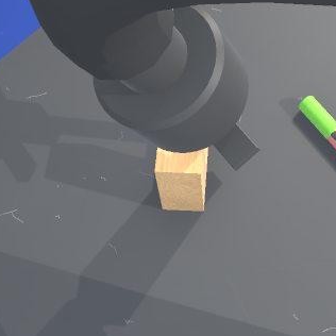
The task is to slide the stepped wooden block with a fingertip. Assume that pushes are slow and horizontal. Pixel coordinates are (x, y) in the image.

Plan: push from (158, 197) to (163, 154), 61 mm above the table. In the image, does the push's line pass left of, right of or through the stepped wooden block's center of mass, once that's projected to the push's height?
Left of it

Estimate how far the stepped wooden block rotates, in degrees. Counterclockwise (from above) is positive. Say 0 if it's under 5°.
-28
